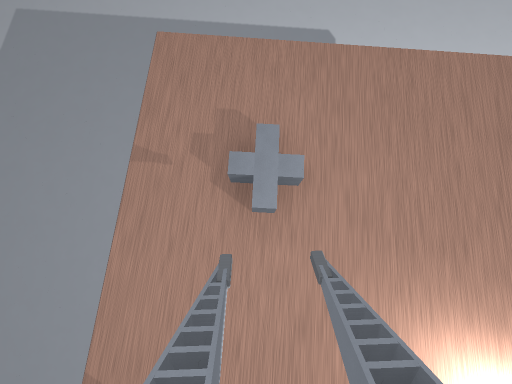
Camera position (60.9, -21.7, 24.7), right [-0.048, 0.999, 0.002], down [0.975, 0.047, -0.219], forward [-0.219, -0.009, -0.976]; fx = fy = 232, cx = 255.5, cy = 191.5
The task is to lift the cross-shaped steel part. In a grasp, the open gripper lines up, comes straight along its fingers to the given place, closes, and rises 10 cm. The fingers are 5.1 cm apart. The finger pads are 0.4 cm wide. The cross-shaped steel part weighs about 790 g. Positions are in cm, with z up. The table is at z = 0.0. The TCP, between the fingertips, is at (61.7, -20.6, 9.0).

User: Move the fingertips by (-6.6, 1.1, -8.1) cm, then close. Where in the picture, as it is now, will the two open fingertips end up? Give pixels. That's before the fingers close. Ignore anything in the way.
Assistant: (254, 188) and (302, 187)

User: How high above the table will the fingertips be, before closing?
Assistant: 0.8 cm

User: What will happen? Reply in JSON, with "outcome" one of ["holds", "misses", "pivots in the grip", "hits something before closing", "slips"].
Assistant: {"outcome": "hits something before closing"}

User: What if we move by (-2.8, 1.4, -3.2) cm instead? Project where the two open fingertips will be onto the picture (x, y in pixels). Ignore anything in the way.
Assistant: (255, 220) and (317, 218)

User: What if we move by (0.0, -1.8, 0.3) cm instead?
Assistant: (203, 256) and (283, 253)

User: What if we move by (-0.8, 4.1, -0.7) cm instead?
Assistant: (292, 247) and (366, 245)

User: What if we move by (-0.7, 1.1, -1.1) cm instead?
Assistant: (250, 247) and (322, 244)

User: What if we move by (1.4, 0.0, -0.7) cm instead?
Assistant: (231, 279) and (307, 276)

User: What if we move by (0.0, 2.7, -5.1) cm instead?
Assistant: (269, 255) and (328, 253)

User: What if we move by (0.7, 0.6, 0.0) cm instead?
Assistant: (241, 269) and (320, 266)
